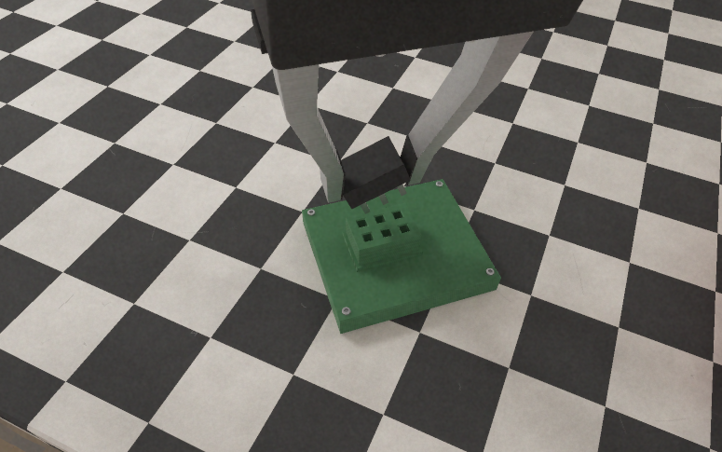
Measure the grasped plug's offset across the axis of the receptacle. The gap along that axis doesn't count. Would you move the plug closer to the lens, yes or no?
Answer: Yes

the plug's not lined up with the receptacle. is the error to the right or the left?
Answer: to the left

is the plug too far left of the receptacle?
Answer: yes

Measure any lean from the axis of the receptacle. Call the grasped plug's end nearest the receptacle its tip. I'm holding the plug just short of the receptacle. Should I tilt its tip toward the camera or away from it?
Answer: Toward the camera.

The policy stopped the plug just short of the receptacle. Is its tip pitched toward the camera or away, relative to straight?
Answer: Its tip is pitched away from the camera.

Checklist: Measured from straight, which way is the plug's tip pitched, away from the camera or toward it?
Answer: The tip is pitched 9° away from the camera.

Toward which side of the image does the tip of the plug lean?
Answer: Right

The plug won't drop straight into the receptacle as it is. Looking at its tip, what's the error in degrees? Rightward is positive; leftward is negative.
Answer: +19°
